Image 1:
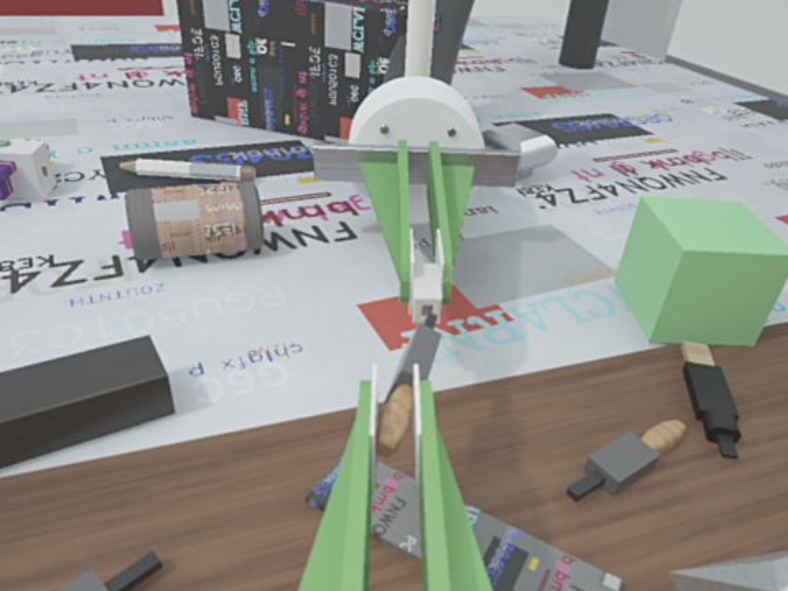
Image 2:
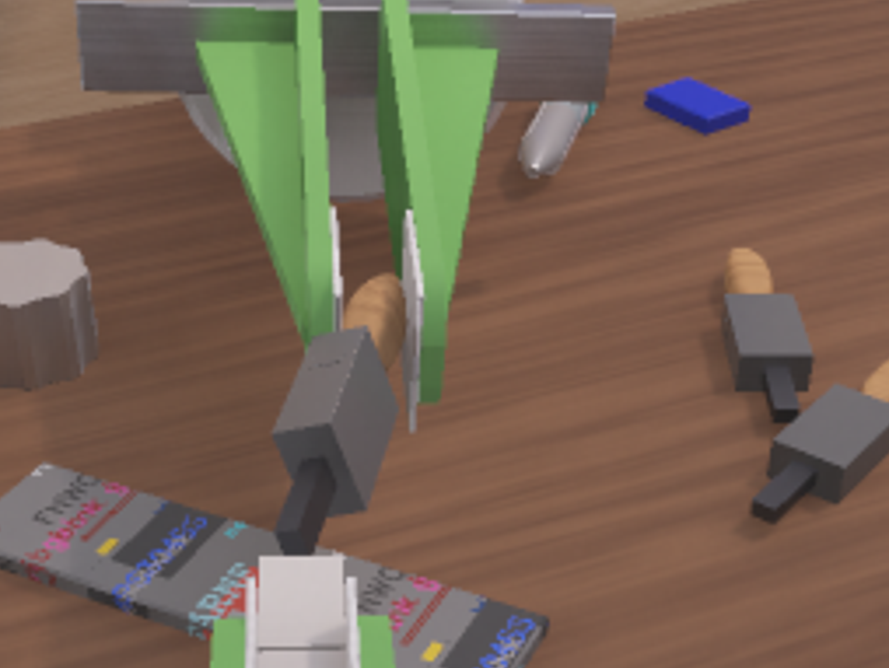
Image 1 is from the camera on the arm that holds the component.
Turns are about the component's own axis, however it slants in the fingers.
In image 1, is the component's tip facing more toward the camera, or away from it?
Away
